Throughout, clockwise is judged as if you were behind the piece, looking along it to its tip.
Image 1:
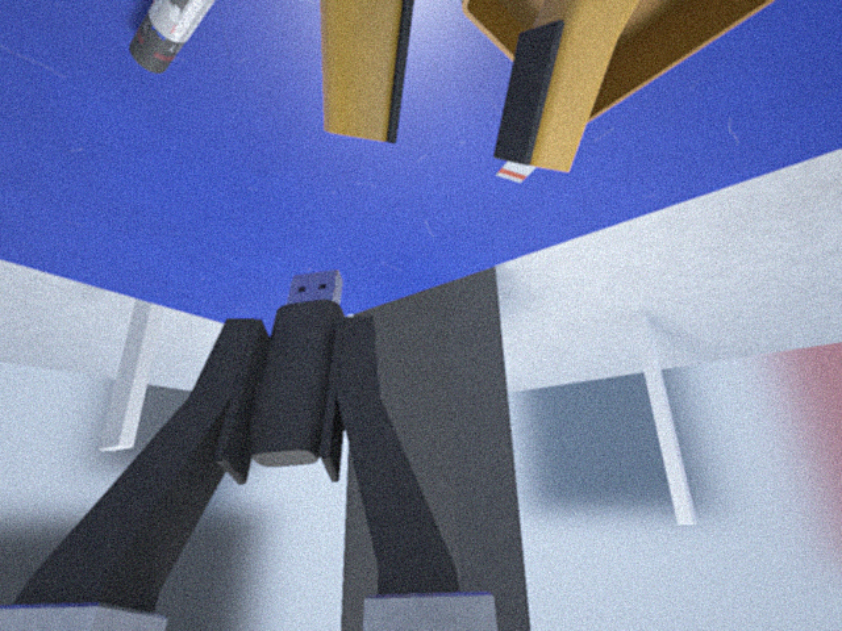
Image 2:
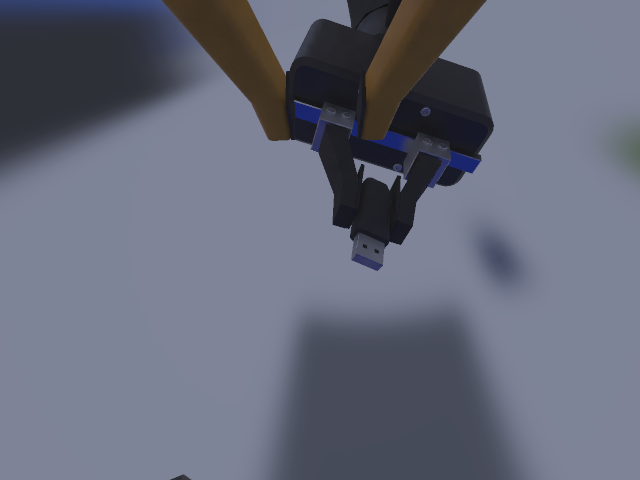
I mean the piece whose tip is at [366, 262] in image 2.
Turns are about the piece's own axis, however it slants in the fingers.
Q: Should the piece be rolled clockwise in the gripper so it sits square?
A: Yes
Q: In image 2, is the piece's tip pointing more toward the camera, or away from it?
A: Toward
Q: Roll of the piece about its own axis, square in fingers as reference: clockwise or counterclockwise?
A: Counterclockwise
